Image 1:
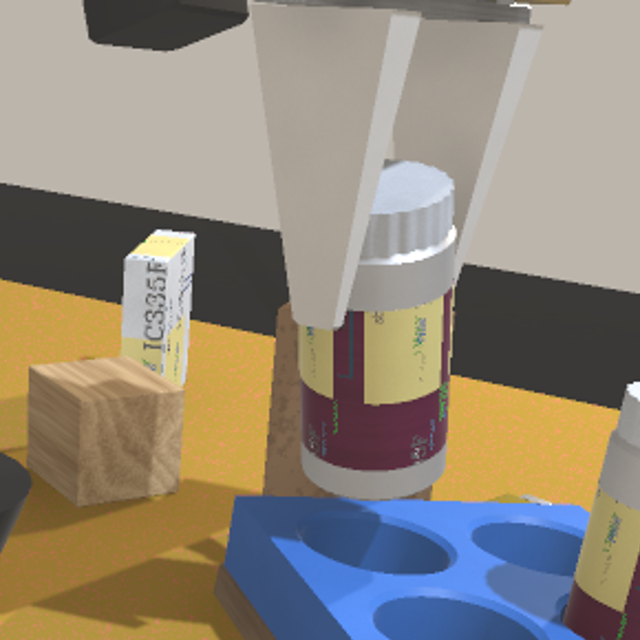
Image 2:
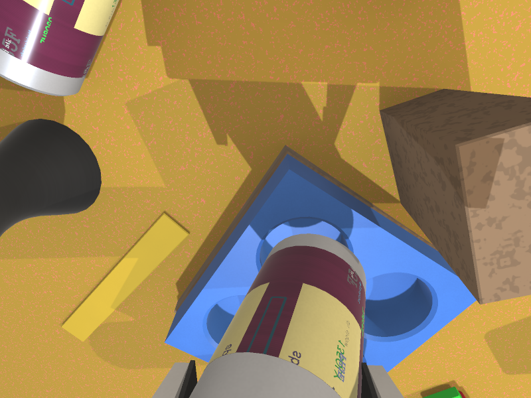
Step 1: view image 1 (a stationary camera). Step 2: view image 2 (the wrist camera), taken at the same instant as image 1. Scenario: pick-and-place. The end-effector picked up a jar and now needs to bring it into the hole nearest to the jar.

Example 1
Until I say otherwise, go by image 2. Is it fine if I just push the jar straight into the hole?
No. Tilt the jar's back end 16 degrees right and 3 degrees to the far side, pivoting on its leading end. Shift the jar 3.6 mm left and 7.1 mm to the far side. Then push it straight in.
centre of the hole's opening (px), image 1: (376, 541)
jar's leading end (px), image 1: (373, 466)
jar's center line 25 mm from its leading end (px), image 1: (374, 395)
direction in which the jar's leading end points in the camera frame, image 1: [0.06, 0.83, 0.55]
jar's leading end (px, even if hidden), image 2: (314, 275)
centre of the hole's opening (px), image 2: (304, 259)
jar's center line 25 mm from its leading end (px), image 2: (302, 314)
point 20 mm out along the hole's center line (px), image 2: (308, 285)
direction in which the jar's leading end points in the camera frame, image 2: [0.31, -0.39, 0.87]
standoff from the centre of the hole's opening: 22.0 mm
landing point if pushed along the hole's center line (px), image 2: (309, 247)
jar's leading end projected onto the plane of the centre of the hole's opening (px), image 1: (360, 531)
